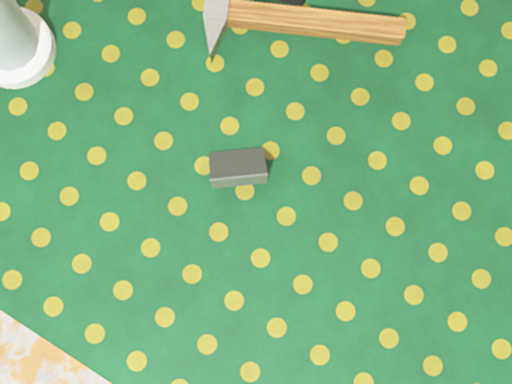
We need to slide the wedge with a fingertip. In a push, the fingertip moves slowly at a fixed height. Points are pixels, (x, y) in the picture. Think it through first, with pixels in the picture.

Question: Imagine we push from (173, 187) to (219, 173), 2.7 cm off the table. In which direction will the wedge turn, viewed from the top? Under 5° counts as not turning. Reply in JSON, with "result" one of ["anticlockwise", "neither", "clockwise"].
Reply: Center of mass: (238, 170)
The line of the push goes through the center of mass.
That leaves almost no lever to turn it.
Answer: {"result": "neither"}
